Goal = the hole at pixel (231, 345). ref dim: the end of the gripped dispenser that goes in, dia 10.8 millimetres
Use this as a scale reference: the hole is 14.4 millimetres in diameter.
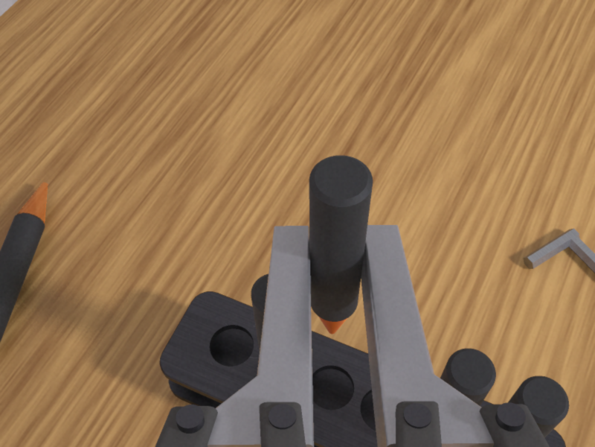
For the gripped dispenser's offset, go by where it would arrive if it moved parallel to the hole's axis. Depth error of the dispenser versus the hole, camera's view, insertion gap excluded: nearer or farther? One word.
nearer
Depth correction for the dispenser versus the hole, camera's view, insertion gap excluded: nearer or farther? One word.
farther
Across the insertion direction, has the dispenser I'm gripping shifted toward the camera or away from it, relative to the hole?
It has shifted toward the camera.
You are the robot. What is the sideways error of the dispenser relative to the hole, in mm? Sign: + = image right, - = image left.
+29.6 mm
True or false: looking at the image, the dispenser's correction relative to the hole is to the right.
False
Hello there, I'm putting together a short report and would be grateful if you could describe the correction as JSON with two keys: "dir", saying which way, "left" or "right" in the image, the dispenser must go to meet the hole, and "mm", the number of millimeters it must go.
{"dir": "left", "mm": 29.6}
